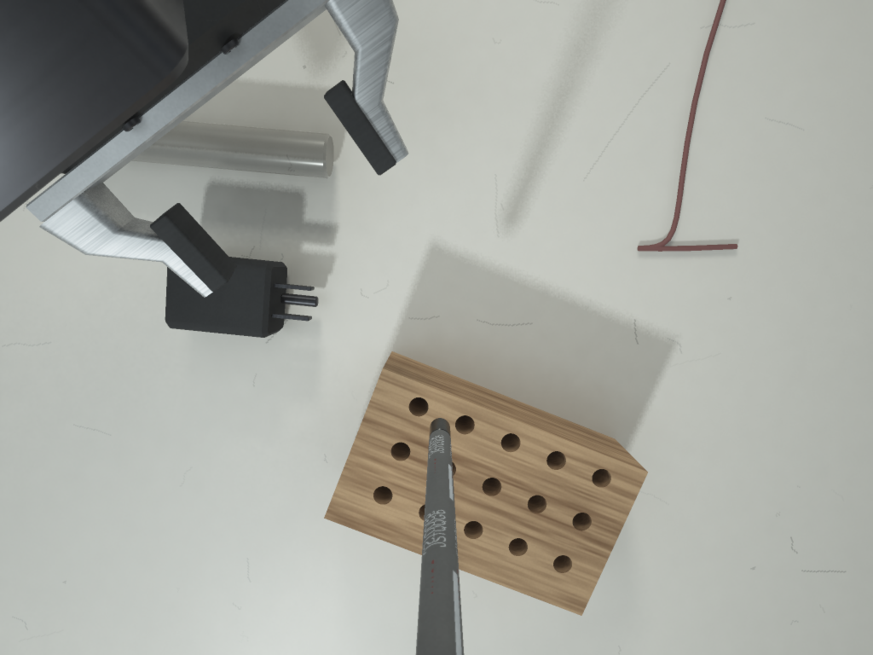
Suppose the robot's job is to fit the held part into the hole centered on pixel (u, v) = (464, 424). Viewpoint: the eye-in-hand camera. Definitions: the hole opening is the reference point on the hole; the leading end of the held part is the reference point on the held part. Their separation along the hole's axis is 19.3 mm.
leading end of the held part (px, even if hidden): (439, 427)
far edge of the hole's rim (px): (465, 434)
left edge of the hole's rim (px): (455, 425)
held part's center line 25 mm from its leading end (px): (439, 451)
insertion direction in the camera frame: [0.01, -0.12, 0.99]
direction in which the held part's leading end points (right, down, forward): [0.01, -0.12, 0.99]
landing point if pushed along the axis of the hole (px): (439, 412)

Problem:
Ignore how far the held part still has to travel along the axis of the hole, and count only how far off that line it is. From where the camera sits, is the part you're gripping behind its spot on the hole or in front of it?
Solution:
In front

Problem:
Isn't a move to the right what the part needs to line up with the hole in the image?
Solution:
Yes

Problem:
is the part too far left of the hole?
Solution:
yes
